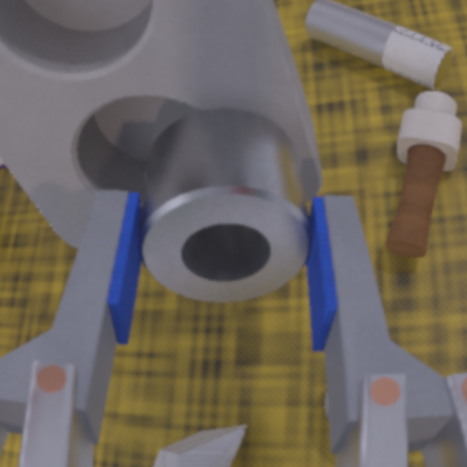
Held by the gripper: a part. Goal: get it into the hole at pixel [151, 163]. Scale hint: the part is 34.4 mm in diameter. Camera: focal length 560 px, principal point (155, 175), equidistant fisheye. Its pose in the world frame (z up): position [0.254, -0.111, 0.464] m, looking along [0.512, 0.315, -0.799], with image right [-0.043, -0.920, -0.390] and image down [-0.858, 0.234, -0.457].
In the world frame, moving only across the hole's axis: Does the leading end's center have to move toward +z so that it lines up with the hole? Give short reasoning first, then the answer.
Move to the right ≈ -16.1 mm, along [-0.16, -0.91, -0.39]
Move further from the camera ≈ 1.8 mm, along [-0.29, 0.42, -0.86]
z: -16.1 × -0.39 + 1.8 × -0.86 = 4.7 mm
Answer: Yes

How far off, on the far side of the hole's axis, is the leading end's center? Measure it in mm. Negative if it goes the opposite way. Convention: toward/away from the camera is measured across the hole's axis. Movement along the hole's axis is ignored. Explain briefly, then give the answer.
Leading end at (221, 170), hole at (151, 163)
Gap along the axis ≈ 2.1 mm
Pushed straight in, it lands at (222, 164)
Its miss has a component of 5.9 px nearer to the camera
Scale that way ≈ 3.3 px/mm
Offset = 5.9 / 3.3 = 1.8 mm
Answer: -1.8

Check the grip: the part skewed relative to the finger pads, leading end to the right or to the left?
Left

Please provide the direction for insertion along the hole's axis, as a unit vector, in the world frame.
[0.94, -0.02, -0.33]

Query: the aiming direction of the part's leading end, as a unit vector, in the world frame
[0.95, 0.03, -0.31]

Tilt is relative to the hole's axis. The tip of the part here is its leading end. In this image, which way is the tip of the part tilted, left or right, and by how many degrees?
Left, 3 degrees

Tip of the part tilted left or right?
Left

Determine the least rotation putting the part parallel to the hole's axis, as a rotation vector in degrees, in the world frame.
[-1, 1, -3]

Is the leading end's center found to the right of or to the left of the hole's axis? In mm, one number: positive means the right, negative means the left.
16.1

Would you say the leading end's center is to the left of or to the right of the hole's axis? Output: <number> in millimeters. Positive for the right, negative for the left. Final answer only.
16.1
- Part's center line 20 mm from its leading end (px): (225, 237)
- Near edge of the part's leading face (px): (231, 108)
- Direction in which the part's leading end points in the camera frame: [0.05, -0.67, 0.74]
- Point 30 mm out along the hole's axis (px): (134, 264)
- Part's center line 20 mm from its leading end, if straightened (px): (219, 237)
